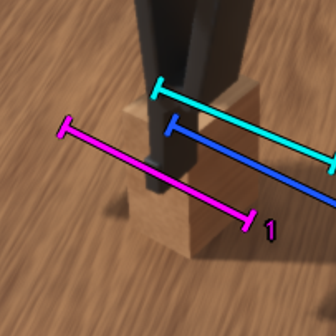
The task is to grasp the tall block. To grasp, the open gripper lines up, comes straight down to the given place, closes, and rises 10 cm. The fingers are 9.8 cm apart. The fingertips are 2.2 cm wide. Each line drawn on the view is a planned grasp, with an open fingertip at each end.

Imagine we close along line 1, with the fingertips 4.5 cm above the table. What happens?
It's held firmly, and lifts cleanly.
